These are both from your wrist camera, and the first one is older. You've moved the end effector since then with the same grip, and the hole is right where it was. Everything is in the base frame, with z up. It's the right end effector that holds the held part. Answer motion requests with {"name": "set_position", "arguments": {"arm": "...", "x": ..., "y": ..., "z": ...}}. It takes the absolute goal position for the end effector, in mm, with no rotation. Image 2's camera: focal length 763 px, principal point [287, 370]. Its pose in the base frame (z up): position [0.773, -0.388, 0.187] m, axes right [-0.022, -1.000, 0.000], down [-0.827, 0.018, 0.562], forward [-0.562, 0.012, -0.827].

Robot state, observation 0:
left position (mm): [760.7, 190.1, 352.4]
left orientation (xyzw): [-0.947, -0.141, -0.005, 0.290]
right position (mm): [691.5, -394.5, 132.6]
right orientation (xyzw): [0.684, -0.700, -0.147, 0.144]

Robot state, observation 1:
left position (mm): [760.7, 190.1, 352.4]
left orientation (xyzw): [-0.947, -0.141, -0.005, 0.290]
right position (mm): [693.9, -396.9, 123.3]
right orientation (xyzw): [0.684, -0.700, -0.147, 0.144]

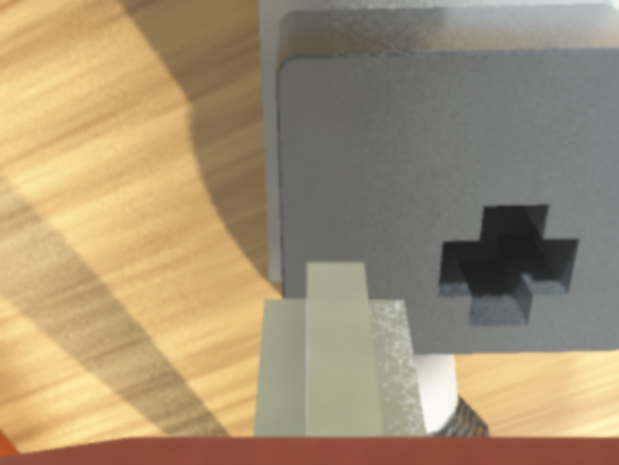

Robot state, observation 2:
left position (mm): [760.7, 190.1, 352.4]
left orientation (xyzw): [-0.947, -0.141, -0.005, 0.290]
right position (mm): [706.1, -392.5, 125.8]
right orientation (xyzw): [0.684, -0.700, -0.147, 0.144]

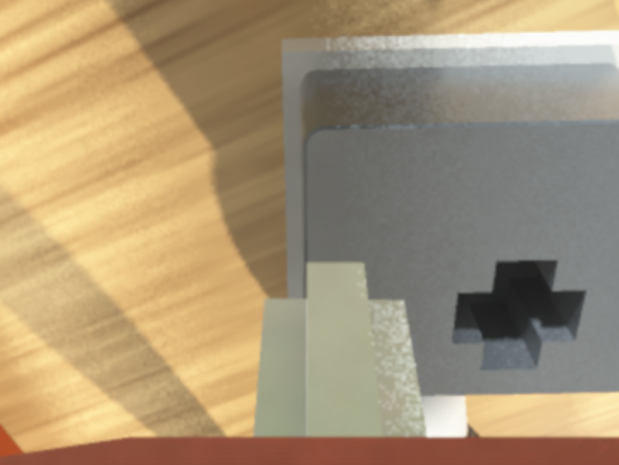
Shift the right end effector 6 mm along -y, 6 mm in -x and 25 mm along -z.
{"name": "set_position", "arguments": {"arm": "right", "x": 700.1, "y": -398.5, "z": 100.8}}

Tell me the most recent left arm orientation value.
[-0.947, -0.141, -0.005, 0.290]
